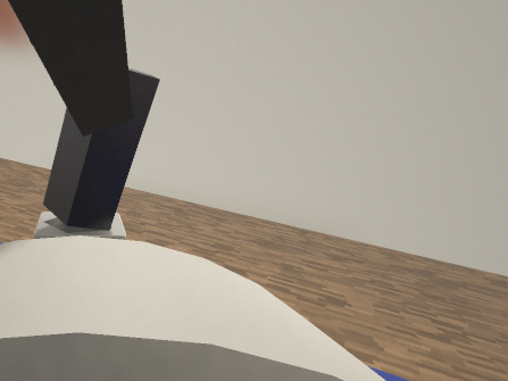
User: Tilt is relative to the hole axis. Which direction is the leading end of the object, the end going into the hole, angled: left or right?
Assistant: left
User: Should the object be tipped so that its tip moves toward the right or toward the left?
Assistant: Its tip should move toward the right.
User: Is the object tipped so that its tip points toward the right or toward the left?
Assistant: Its tip points toward the left.
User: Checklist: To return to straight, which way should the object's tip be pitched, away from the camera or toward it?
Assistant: The tip should be pitched 7.3° toward the camera.
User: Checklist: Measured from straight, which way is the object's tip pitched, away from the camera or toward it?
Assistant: The tip is pitched 7.3° away from the camera.
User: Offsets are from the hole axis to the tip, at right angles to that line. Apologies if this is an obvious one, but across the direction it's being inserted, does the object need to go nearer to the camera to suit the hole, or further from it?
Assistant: further
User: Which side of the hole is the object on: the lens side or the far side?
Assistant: the lens side
